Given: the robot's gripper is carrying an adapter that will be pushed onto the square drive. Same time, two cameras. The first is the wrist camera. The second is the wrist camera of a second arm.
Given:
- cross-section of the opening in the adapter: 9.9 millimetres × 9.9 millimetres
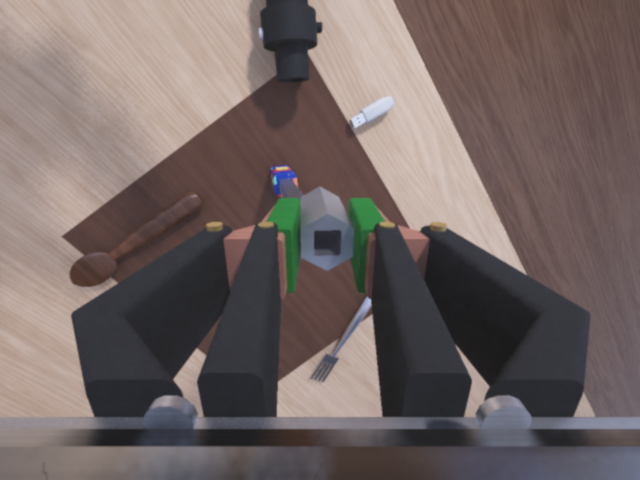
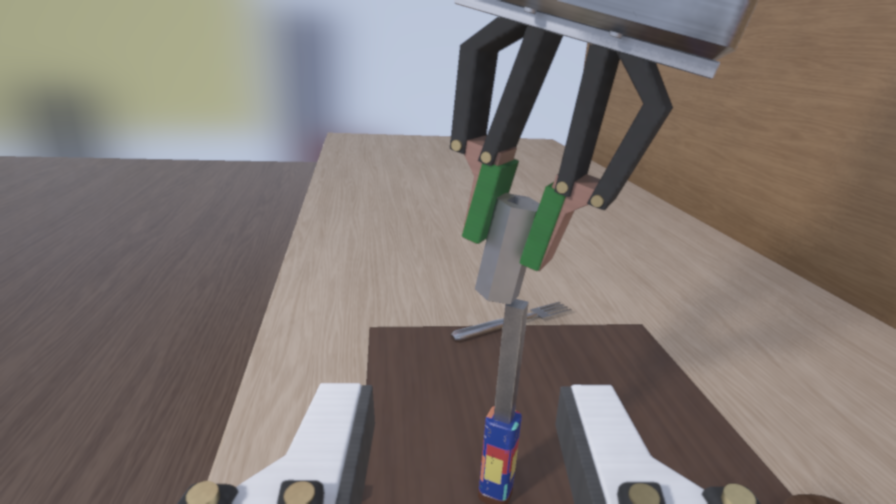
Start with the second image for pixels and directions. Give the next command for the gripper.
Tilt the adapter's tail end 8 degrees to the left, pivoting on its leading end. Turn it 4 degrees anticlockwise, as seen from its tail end. Shift the adapter 10.3 mm to the right and 3.1 mm nearer to the camera. Then guide it straight on.
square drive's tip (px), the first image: [298, 208]
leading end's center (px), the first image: [319, 207]
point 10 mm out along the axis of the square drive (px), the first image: [300, 213]
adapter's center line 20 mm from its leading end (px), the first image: [322, 219]
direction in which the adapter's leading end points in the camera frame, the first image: [-0.06, -0.34, 0.94]
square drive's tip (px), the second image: [517, 303]
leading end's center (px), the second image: [496, 292]
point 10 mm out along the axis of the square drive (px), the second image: [519, 284]
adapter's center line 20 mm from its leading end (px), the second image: [506, 256]
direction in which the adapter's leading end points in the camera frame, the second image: [-0.19, 0.89, 0.42]
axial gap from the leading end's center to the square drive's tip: 3.0 mm
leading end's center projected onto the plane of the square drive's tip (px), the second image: [496, 298]
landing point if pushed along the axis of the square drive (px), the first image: [318, 206]
